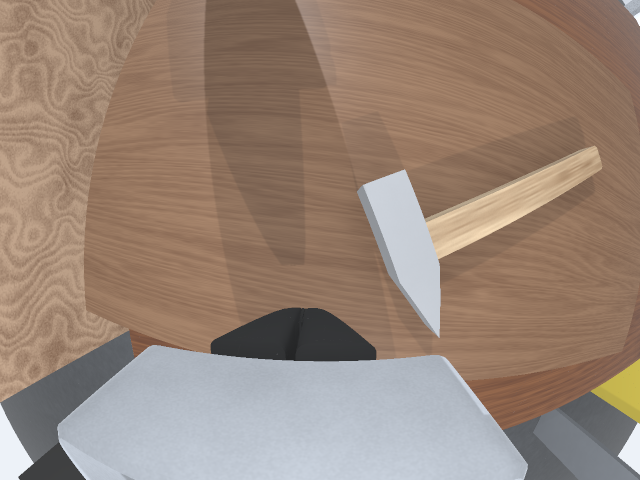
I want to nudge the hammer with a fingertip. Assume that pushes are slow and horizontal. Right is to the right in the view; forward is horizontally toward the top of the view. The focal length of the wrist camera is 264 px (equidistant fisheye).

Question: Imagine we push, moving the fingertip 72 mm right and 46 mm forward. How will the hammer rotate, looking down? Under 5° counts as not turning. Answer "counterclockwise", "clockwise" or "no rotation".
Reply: no rotation

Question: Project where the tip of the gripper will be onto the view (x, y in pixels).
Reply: (432, 237)

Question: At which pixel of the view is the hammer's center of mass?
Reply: (425, 236)

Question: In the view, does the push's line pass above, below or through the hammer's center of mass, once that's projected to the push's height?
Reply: Through it

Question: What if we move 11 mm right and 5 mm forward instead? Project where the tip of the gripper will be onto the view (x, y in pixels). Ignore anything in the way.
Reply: (324, 310)

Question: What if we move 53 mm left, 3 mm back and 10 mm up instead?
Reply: (208, 325)
